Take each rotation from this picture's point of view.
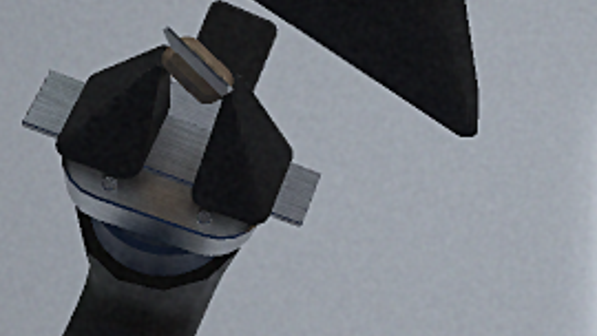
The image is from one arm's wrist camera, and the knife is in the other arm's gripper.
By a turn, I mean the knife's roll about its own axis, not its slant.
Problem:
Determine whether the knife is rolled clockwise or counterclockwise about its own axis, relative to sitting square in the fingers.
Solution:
clockwise

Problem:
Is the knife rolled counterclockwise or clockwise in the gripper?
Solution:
clockwise
